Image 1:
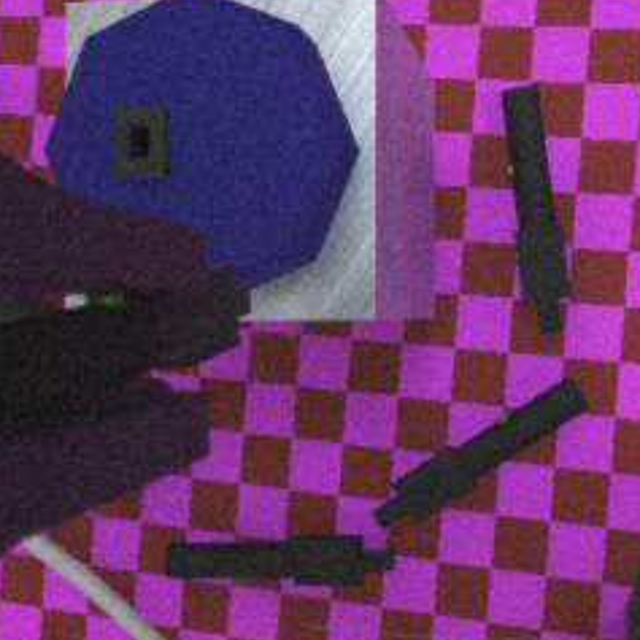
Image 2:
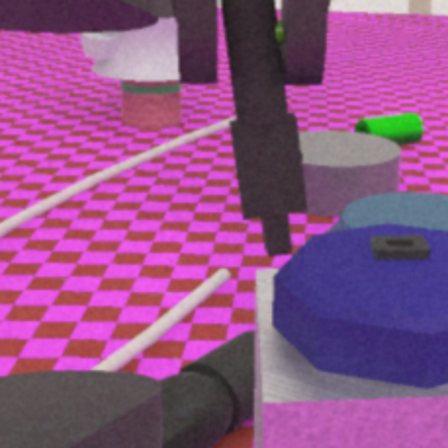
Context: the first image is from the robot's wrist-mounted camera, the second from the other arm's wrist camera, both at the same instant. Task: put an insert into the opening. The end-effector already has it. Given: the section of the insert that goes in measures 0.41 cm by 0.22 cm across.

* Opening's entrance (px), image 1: (138, 141)
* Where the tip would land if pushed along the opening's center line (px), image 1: (256, 300)
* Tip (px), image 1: (242, 299)
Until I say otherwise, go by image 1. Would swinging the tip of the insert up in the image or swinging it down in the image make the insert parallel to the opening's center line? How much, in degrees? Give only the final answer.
Down, 7°
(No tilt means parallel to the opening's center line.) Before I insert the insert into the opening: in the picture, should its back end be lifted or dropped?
Lifted
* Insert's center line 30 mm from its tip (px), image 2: (254, 50)
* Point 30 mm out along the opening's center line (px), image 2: (410, 65)
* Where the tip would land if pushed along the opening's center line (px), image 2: (279, 283)
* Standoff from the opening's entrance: 4.9 mm
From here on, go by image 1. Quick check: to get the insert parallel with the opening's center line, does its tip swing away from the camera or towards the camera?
Towards
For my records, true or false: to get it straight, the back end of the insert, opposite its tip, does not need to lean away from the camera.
False
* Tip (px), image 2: (279, 253)
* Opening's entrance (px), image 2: (400, 242)
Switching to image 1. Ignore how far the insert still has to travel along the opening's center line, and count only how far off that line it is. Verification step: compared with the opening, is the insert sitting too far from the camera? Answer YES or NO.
NO
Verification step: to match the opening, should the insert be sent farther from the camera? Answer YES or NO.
YES
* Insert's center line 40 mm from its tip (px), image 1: (57, 359)
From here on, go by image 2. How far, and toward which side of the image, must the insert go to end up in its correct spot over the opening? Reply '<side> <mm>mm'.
right 18.6mm
